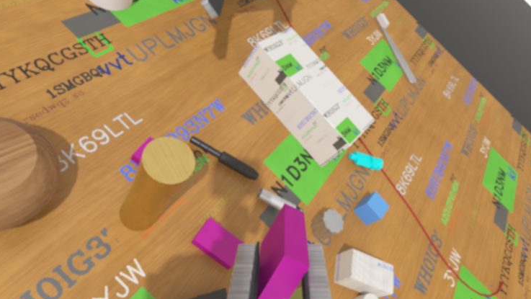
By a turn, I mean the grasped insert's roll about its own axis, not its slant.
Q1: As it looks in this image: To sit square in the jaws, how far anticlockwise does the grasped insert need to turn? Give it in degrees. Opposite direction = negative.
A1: 28

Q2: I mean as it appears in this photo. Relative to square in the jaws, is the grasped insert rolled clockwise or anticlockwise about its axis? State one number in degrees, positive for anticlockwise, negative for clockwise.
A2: -28
